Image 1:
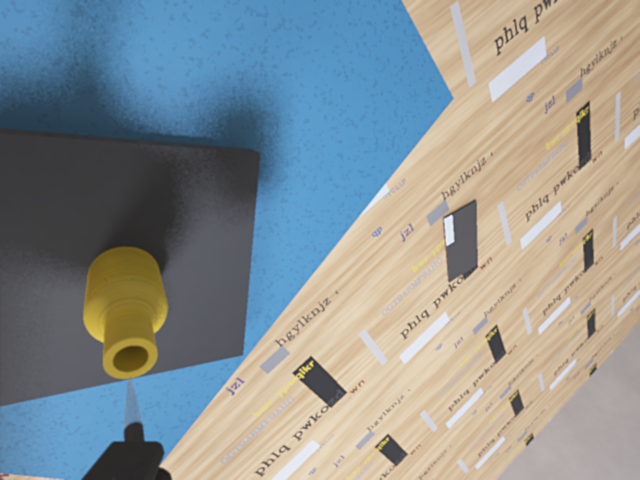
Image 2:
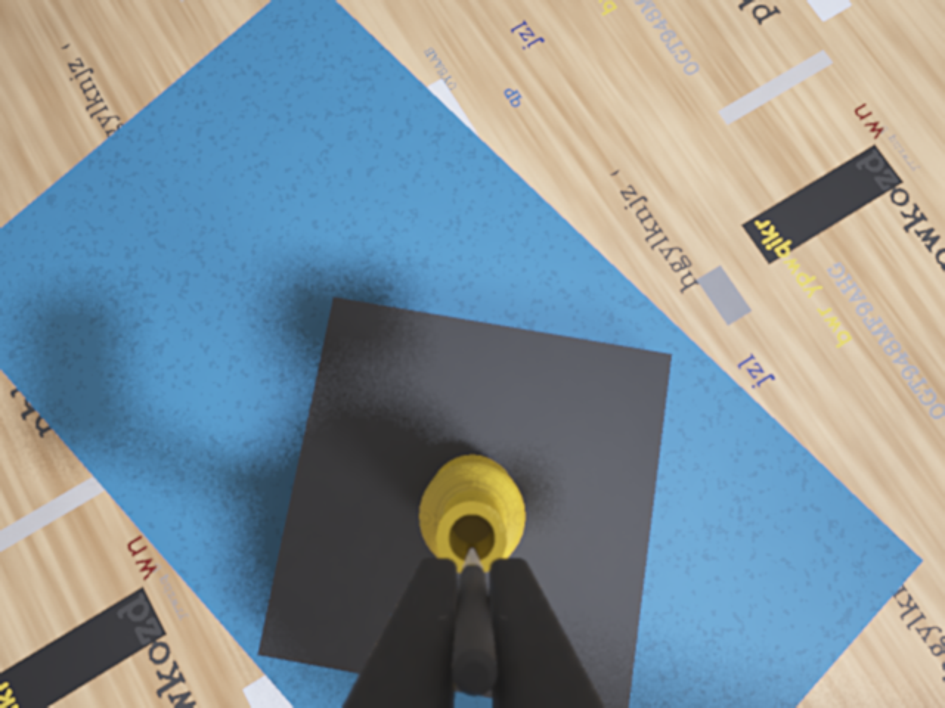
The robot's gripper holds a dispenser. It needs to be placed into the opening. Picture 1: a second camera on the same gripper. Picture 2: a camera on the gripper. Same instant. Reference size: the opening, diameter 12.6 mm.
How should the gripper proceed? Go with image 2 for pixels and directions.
It's lined up and straight, so push it straight in.

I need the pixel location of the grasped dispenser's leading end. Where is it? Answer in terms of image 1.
(129, 377)

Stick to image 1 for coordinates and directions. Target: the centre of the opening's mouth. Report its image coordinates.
(131, 358)

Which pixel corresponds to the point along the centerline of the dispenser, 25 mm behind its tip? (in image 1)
(133, 432)

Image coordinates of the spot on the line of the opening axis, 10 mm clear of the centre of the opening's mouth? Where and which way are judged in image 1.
(132, 376)

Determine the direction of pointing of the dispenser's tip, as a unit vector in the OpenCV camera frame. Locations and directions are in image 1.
[-0.48, -0.37, 0.80]

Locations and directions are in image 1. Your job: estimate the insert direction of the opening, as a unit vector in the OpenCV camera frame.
[-0.47, -0.37, 0.80]

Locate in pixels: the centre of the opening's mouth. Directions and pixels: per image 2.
(471, 538)

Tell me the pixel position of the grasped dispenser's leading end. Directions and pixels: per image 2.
(472, 550)

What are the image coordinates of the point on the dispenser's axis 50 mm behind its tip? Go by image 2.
(473, 627)

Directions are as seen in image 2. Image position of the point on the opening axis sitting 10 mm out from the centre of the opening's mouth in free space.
(471, 546)

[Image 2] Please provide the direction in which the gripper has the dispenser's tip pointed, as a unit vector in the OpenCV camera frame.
[-0.01, 0.14, 0.99]

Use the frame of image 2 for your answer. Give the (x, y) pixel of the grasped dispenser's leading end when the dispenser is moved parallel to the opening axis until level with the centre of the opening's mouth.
(472, 541)

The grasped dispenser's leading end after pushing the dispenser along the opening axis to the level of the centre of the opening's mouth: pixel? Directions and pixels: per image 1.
(128, 359)
